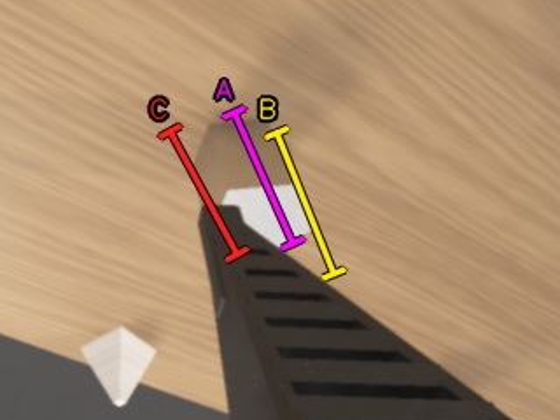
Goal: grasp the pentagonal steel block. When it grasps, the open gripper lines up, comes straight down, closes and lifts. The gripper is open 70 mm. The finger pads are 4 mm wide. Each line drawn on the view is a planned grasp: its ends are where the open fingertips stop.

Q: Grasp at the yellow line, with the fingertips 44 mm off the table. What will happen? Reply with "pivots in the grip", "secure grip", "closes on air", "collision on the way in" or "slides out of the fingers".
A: closes on air
